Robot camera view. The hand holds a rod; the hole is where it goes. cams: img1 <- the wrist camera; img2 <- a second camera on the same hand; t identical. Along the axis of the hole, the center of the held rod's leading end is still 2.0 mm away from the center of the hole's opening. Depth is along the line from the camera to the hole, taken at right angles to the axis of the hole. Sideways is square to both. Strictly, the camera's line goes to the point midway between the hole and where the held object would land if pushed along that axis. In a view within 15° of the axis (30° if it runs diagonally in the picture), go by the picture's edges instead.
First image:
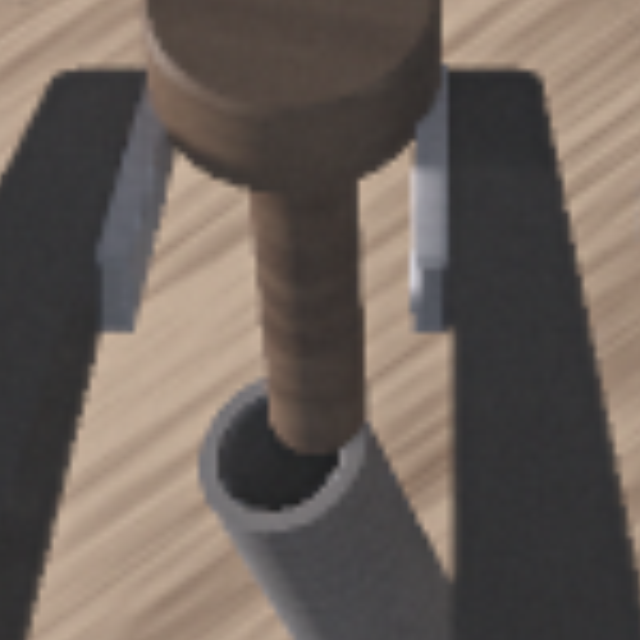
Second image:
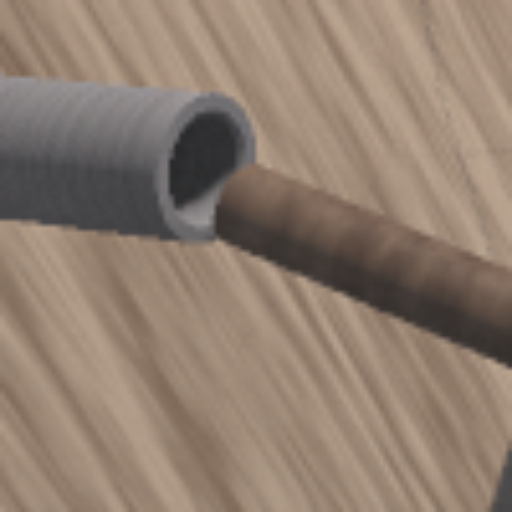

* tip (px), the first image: (318, 408)
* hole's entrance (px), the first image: (281, 448)
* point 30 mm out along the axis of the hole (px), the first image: (146, 209)
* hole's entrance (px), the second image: (208, 168)
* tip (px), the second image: (241, 203)
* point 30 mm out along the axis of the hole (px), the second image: (511, 200)
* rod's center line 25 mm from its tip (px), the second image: (483, 306)
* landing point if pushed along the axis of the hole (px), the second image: (223, 201)
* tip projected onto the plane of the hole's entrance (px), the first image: (326, 423)
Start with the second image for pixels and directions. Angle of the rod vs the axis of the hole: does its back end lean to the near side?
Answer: no
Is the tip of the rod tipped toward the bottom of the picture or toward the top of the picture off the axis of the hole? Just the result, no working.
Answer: up
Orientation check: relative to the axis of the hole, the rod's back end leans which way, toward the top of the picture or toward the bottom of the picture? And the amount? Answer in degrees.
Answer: down, 14°
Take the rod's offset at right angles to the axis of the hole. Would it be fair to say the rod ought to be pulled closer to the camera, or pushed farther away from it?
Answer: pulled
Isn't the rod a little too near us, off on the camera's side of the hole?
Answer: No
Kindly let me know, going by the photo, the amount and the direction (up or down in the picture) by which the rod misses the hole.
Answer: Down, 2.6 mm
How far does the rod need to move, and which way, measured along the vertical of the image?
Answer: 2.6 mm toward the top
